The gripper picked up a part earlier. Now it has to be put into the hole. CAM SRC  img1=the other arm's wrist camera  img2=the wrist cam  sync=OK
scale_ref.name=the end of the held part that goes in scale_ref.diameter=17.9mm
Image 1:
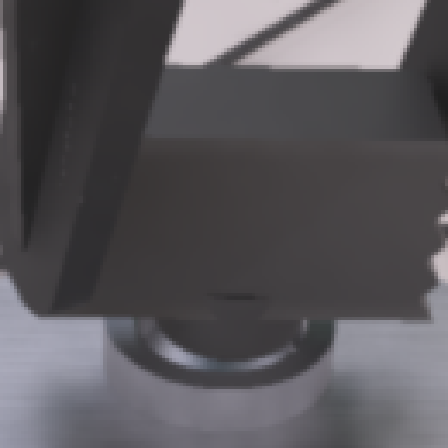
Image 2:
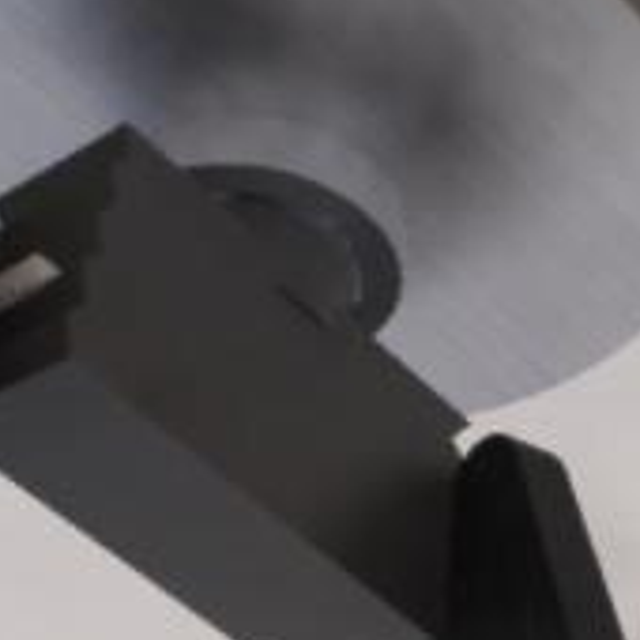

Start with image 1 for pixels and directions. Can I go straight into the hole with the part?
No. Shift the part 0.8 mm left. Then slide it straight in.
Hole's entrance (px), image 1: [220, 318]
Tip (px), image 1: [226, 319]
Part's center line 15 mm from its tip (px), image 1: [236, 211]
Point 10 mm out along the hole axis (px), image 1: [225, 248]
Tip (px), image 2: [249, 265]
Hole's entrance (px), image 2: [250, 270]
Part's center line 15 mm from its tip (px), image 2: [221, 396]
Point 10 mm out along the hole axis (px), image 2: [233, 355]
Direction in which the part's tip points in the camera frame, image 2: [0.17, -0.66, 0.73]
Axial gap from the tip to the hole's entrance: 0.3 mm
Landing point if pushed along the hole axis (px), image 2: [250, 263]
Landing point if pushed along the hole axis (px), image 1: [226, 322]
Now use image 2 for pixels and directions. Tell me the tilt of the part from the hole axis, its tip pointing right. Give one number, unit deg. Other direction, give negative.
1
